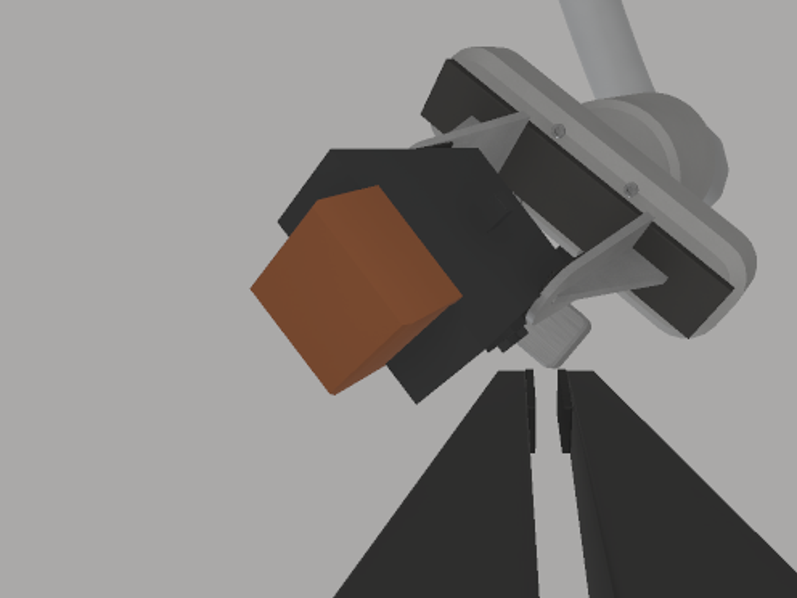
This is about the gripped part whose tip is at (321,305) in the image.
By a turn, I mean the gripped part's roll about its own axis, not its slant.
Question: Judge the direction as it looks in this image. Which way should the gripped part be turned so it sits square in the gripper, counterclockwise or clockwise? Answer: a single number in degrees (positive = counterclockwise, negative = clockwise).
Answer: 14
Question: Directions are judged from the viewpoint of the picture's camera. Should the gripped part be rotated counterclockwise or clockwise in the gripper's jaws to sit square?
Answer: counterclockwise
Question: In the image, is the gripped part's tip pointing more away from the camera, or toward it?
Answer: toward
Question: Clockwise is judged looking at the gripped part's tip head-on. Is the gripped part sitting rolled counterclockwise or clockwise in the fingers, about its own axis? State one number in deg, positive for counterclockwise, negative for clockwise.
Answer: -14
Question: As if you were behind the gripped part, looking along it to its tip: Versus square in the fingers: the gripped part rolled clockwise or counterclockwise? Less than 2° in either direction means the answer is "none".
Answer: counterclockwise
